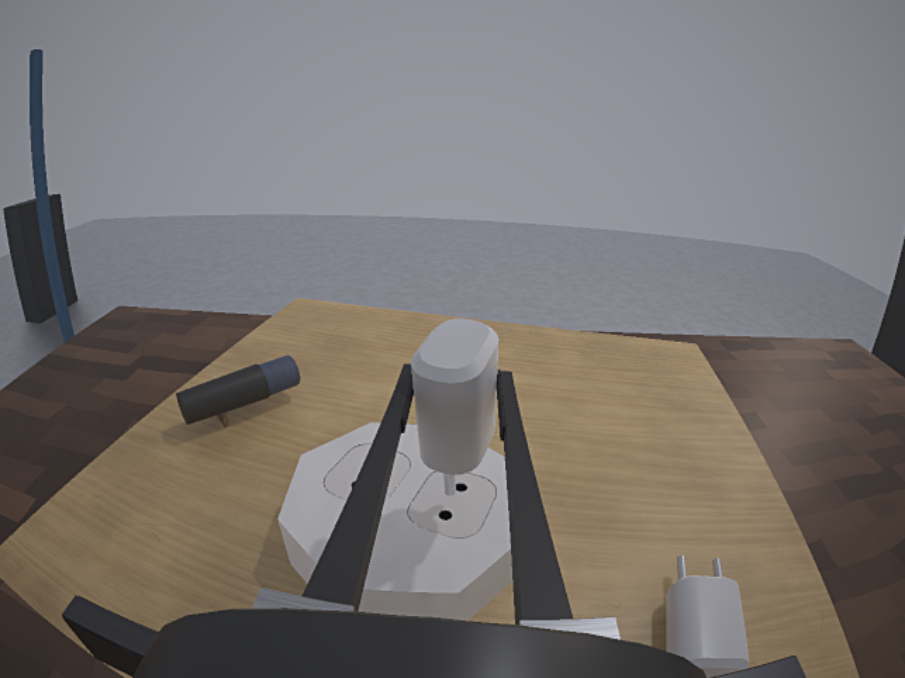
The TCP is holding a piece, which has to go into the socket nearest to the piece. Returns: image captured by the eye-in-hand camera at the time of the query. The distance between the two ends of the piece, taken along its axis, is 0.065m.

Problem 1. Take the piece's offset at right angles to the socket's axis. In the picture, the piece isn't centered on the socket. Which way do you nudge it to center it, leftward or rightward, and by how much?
Leftward, 1.4 mm

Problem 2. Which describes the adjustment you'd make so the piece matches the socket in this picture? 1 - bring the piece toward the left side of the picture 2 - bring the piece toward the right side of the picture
1

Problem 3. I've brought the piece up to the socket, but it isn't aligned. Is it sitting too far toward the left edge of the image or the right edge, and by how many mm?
The right edge, 1.4 mm

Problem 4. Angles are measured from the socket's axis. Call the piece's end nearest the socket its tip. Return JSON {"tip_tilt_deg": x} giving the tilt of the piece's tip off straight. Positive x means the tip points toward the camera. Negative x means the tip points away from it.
{"tip_tilt_deg": -8}

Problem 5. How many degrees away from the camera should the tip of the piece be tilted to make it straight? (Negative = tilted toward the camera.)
-8°

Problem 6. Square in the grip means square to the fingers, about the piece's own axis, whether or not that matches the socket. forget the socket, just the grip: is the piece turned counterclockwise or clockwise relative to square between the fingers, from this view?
clockwise

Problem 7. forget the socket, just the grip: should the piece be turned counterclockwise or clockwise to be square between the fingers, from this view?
counterclockwise

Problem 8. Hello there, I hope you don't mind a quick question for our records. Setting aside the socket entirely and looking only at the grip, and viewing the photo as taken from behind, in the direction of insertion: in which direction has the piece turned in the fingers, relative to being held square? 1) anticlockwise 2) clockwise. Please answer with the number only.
2

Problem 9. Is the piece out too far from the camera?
No

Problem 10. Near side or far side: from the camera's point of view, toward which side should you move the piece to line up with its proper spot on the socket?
Far side

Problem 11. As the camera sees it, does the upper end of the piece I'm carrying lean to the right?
No

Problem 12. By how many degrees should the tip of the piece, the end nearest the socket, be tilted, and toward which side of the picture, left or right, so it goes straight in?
4° to the left
